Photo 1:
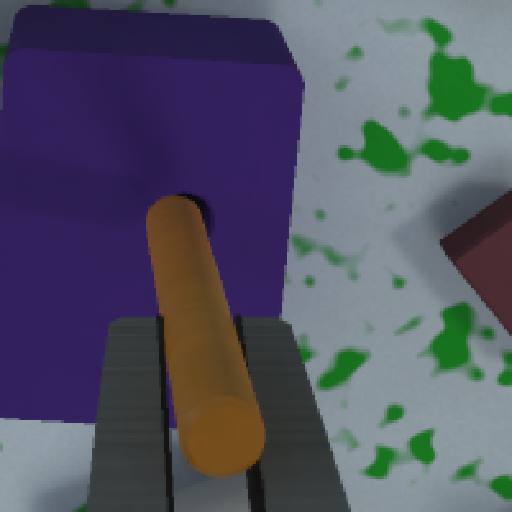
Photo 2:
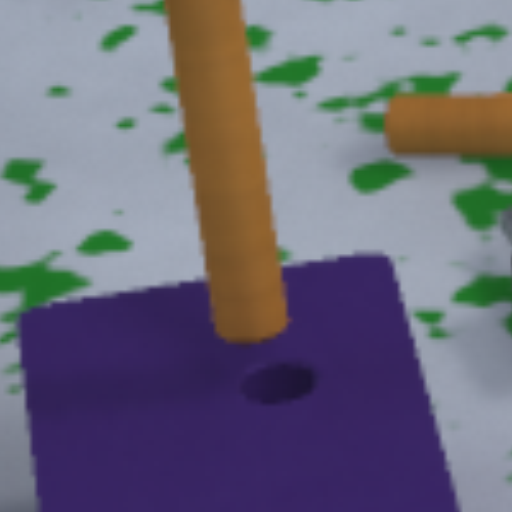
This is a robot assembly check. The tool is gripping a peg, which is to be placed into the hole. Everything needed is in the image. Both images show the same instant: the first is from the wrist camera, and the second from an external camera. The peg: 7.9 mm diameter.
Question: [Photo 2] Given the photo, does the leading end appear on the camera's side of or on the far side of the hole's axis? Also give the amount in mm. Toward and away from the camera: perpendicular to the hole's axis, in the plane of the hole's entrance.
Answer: far side, 2 mm
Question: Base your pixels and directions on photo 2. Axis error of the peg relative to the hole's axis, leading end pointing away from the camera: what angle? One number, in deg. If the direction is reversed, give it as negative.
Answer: -6
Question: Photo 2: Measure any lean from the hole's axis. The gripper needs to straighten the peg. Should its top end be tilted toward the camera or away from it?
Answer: toward
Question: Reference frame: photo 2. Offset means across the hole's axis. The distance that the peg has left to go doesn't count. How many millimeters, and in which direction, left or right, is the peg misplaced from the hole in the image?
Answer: 2 mm, left
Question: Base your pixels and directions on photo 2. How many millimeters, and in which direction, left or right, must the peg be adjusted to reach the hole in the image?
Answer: 2 mm, right
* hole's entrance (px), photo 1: (183, 220)
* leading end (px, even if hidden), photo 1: (173, 221)
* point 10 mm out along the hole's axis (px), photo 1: (187, 248)
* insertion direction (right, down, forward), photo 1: [0.00, -0.24, 0.97]
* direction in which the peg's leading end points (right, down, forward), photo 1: [-0.01, -0.14, 0.99]
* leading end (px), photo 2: (252, 331)
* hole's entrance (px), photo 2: (277, 380)
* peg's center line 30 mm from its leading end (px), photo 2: (213, 69)
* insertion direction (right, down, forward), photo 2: [0.09, 0.82, 0.57]
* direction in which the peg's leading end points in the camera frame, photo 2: [0.10, 0.87, 0.48]
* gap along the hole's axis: 5 mm
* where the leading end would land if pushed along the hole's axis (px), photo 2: (259, 373)
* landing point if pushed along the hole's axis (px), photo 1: (171, 207)
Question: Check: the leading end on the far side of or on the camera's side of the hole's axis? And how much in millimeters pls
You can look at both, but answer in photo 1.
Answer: camera's side, 2 mm
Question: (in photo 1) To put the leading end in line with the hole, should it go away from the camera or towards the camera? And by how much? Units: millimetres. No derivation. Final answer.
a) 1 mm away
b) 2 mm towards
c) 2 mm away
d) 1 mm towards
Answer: c
